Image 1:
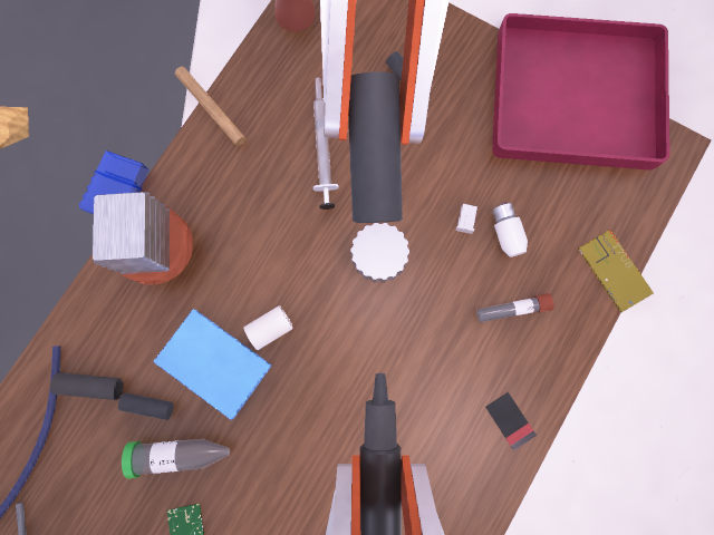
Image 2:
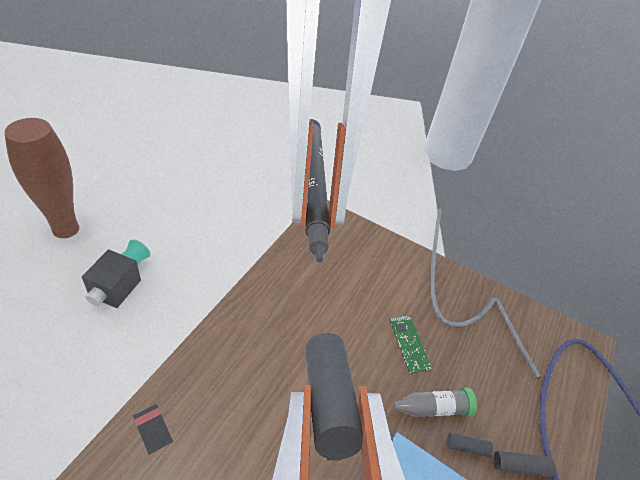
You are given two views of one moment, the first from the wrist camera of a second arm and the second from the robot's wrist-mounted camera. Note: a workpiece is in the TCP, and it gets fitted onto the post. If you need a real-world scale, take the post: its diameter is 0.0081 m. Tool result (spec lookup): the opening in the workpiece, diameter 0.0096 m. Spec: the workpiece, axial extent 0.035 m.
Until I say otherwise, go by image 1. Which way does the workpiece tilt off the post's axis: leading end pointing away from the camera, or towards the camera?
Away

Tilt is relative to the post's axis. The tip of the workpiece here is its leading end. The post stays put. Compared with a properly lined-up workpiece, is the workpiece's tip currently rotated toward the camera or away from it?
The tip is rotated 9° away from the camera.

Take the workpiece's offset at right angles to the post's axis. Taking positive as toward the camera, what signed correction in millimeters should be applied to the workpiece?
+3.5 mm

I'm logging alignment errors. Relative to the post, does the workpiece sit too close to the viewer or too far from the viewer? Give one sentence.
It sits too far from the viewer.

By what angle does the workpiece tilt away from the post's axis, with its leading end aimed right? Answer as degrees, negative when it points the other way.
+2

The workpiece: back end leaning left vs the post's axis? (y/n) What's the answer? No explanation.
Yes

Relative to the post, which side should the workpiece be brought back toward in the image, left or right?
Right

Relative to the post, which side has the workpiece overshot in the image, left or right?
Left
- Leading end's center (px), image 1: [377, 221]
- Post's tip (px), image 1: [380, 373]
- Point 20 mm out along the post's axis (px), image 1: [380, 292]
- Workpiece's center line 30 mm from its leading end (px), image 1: [373, 98]
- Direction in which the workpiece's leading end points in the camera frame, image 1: [0.04, 0.99, 0.14]
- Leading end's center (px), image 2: [325, 347]
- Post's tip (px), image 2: [319, 260]
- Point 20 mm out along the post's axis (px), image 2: [322, 298]
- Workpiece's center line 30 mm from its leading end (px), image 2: [337, 427]
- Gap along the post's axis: 37.9 mm
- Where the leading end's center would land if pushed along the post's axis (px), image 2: [320, 267]
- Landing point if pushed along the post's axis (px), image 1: [377, 371]
